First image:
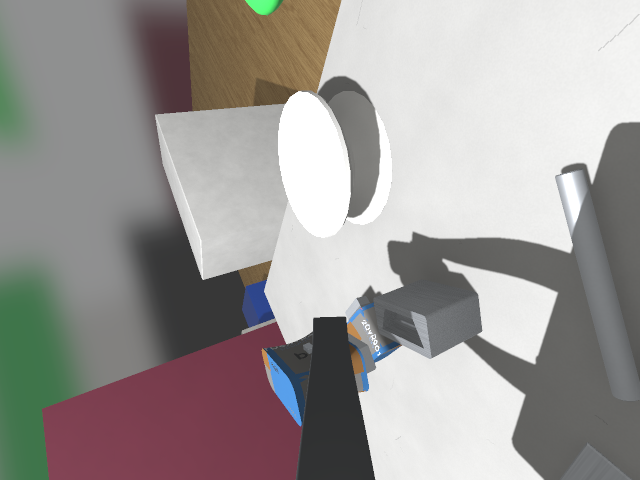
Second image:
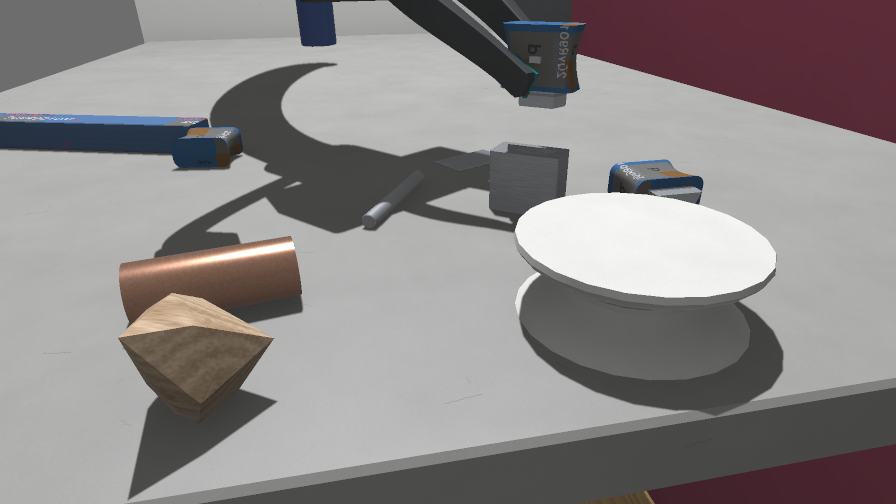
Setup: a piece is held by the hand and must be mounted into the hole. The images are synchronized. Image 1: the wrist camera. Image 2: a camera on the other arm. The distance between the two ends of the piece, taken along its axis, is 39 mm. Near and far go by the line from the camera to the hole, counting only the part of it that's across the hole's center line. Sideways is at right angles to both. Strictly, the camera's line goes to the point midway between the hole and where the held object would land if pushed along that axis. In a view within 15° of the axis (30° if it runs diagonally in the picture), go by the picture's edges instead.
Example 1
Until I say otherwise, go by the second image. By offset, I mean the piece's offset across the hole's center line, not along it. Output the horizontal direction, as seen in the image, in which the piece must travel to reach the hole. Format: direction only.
left

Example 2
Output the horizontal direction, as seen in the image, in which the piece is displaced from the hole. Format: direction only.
right

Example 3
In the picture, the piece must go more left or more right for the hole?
More left

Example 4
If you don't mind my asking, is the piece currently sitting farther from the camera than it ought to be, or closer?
farther
